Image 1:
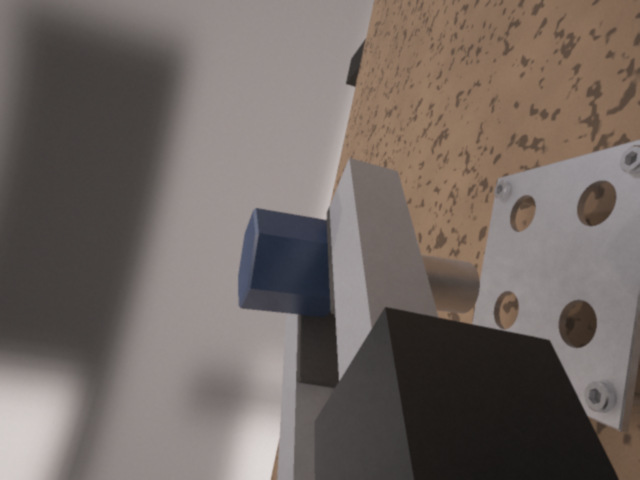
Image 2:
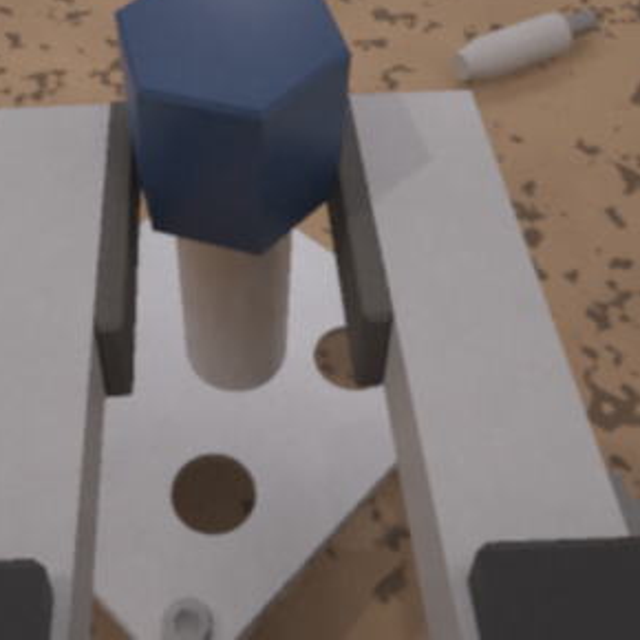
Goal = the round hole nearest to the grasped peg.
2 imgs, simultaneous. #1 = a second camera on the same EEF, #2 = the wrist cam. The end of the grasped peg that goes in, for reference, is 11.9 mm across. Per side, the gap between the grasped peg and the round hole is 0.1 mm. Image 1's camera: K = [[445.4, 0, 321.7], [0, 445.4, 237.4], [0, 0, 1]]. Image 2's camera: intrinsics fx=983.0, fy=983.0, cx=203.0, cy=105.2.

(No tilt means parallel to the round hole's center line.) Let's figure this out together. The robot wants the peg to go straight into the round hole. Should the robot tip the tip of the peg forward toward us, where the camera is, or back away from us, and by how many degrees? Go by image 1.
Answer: Forward toward us, 4 degrees.
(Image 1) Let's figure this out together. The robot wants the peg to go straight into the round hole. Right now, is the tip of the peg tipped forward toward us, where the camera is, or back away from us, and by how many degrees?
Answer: Back away from us, 4 degrees.
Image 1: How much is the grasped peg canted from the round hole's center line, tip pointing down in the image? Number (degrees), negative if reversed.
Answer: -4
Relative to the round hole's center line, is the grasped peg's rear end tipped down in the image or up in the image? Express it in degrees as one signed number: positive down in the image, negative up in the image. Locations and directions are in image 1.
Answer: 4
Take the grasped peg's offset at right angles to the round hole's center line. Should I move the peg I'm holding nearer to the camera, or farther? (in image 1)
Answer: I should move it farther.
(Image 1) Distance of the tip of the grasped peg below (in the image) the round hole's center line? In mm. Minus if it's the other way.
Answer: -2.8
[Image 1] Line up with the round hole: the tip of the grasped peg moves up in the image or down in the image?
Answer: down
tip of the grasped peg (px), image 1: [463, 287]
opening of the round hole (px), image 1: [576, 323]
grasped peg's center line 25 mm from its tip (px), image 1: [363, 273]
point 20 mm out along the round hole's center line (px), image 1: [507, 309]
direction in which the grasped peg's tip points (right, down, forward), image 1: [0.95, 0.15, 0.29]
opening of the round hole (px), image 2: [213, 492]
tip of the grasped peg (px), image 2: [236, 345]
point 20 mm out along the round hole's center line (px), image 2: [209, 413]
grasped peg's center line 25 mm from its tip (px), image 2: [233, 216]
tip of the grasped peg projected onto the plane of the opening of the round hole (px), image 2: [239, 491]
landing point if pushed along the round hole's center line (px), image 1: [586, 314]
